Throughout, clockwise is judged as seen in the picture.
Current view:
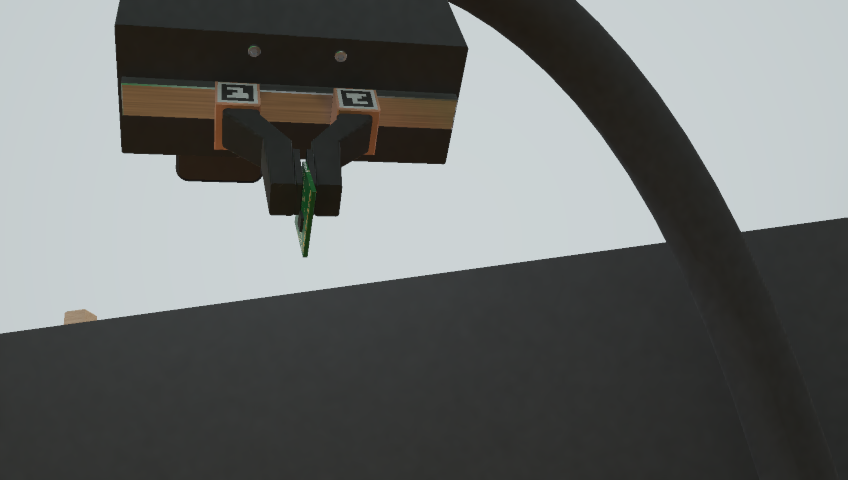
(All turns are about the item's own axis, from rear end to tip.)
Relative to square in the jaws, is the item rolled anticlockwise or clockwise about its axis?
clockwise
